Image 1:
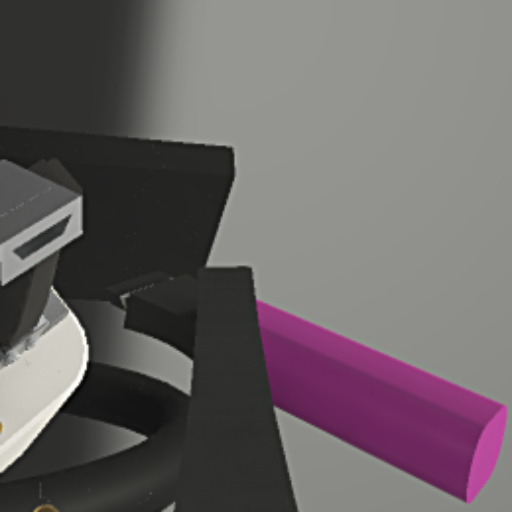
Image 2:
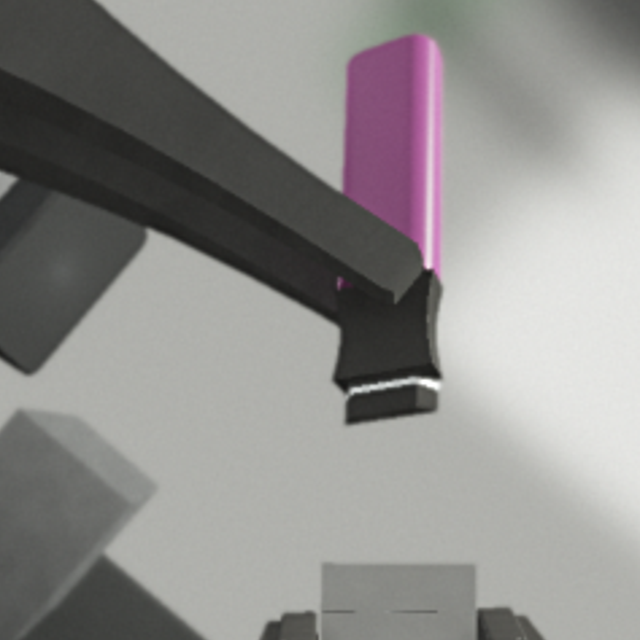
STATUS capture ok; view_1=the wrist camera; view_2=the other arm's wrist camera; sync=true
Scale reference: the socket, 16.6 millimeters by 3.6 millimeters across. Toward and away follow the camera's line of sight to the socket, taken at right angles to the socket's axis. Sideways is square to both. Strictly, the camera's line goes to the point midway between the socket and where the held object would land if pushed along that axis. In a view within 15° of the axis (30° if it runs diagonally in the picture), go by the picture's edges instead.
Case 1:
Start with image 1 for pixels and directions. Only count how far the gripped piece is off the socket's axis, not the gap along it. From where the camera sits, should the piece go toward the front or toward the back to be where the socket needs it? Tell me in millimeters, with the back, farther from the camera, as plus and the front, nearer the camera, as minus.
+2.9 mm
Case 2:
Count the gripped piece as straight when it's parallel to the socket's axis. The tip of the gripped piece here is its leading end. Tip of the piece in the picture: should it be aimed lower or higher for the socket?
higher
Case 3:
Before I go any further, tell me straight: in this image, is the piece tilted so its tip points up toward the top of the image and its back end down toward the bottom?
No
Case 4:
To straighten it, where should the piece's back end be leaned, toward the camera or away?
It should be leaned away from the camera.
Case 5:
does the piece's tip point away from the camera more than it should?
yes
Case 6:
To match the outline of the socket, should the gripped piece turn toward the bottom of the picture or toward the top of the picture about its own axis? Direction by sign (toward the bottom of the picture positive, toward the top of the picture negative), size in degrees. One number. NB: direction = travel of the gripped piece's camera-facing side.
18
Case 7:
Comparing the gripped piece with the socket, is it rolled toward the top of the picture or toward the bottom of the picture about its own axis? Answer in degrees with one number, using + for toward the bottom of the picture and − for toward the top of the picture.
-18
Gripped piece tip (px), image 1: (130, 287)
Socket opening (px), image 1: (43, 239)
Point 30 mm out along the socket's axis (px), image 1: (158, 299)
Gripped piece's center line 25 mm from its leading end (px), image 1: (243, 339)
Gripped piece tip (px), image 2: (386, 415)
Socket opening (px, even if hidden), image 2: (398, 569)
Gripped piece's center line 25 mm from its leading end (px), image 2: (389, 275)
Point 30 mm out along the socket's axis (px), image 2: (401, 382)
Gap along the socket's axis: 25.1 mm
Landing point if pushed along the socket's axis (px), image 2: (383, 571)
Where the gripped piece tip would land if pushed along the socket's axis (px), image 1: (34, 237)
